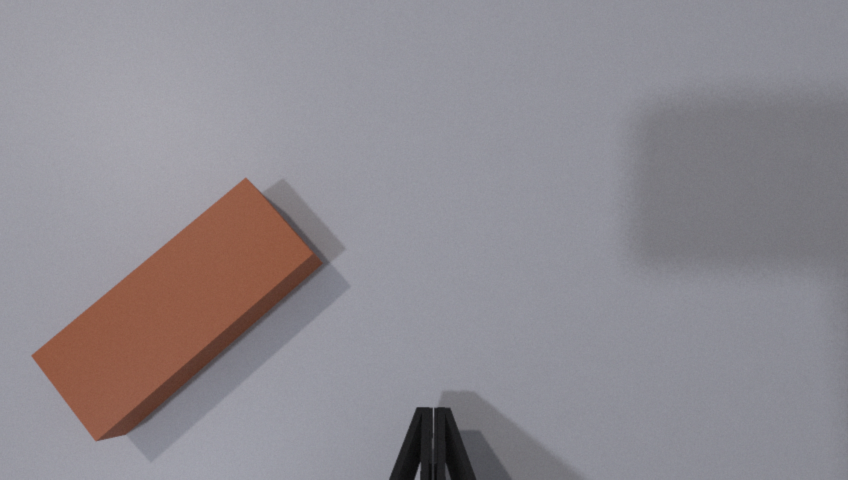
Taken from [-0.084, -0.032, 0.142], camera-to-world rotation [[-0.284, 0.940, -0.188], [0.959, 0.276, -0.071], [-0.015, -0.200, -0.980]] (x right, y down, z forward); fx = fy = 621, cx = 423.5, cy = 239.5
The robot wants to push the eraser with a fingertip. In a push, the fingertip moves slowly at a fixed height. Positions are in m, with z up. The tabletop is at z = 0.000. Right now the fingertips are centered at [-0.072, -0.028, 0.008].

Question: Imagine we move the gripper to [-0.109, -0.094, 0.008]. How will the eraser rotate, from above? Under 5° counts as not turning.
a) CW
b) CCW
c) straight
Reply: b
